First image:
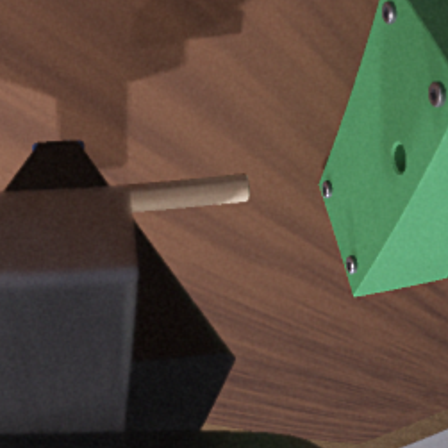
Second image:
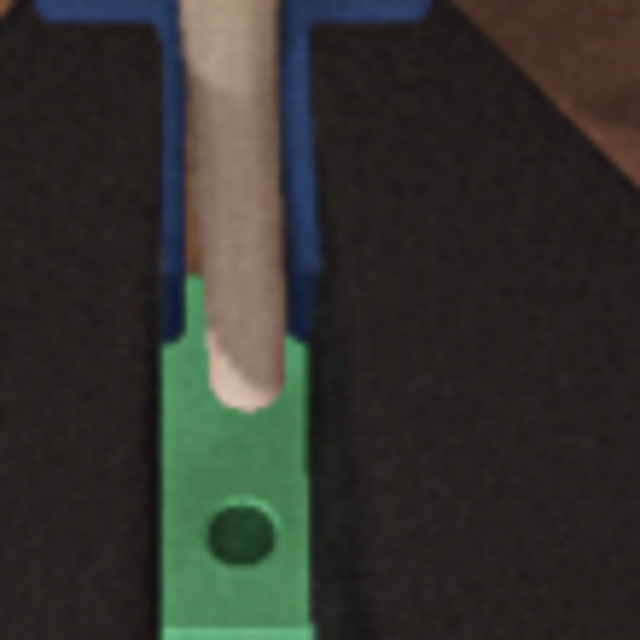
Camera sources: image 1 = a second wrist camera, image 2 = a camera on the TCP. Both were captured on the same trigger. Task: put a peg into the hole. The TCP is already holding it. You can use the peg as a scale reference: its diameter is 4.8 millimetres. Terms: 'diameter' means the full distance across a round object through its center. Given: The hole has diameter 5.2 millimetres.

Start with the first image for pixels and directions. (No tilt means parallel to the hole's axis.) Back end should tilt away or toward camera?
toward
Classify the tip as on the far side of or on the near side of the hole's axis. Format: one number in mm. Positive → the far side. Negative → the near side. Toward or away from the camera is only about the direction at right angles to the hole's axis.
-0.7
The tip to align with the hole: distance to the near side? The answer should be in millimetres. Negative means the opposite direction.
-0.7
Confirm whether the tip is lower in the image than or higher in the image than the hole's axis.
Lower
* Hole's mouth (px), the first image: (398, 158)
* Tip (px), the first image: (247, 187)
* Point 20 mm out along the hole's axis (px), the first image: (299, 171)
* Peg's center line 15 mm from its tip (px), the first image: (160, 195)
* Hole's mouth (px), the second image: (242, 532)
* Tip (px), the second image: (248, 379)
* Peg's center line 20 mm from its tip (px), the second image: (239, 212)
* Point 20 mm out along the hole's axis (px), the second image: (250, 421)
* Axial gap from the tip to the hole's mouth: 30.0 mm
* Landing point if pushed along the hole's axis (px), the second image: (236, 553)
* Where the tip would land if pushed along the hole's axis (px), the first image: (401, 167)
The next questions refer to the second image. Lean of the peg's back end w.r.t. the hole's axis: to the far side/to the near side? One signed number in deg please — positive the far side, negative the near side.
1
